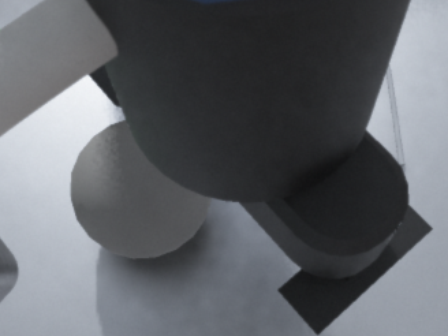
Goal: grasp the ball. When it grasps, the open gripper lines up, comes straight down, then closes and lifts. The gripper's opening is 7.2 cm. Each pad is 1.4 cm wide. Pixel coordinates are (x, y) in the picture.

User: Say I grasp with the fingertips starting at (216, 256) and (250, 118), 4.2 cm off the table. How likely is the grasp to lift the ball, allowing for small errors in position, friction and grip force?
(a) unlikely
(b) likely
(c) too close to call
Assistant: a
